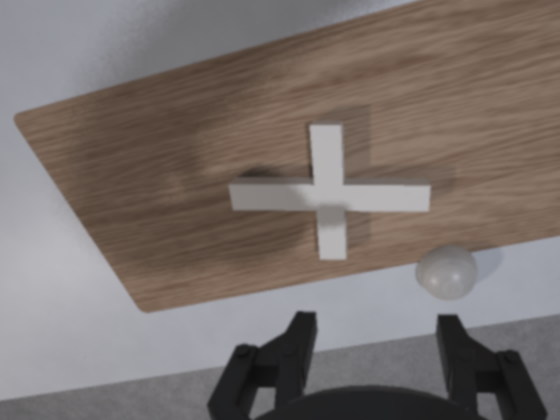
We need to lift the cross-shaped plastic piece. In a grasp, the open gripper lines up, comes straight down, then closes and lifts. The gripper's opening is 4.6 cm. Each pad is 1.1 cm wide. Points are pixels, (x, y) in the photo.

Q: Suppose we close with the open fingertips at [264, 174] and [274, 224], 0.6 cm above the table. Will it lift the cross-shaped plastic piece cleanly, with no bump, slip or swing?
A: Yes
